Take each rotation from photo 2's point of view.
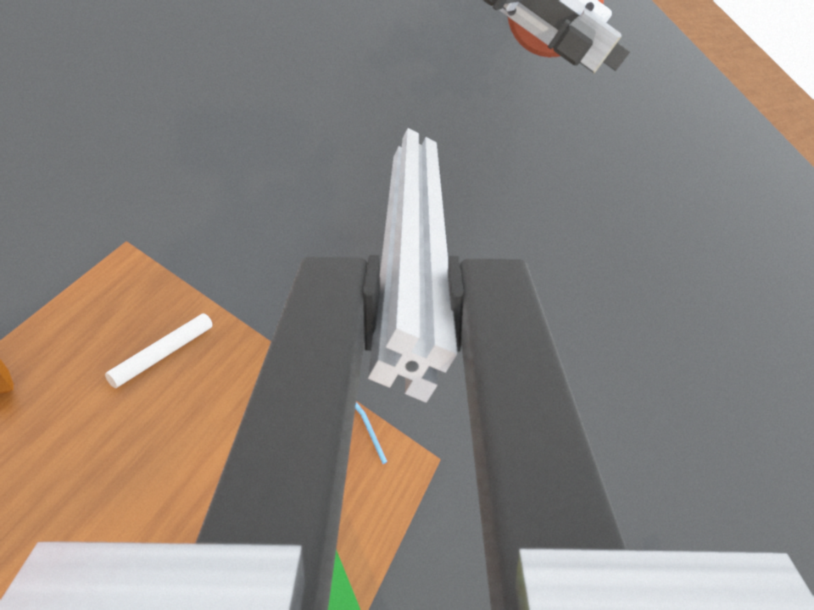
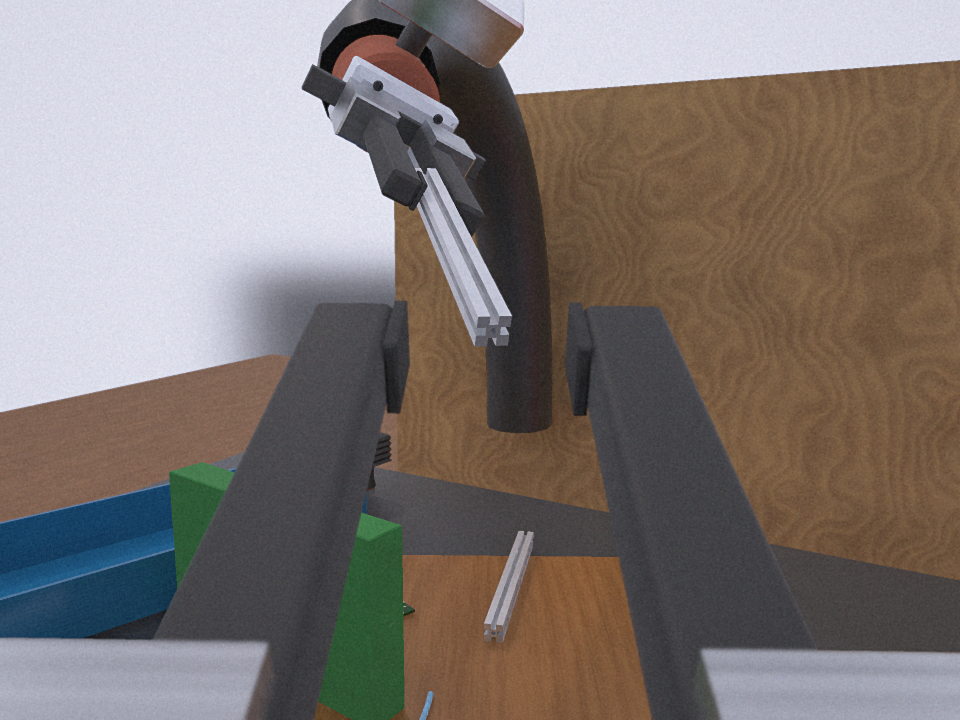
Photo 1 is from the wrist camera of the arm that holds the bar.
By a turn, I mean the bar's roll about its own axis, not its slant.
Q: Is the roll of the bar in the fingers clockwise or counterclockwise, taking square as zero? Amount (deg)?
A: counterclockwise, 26.1°
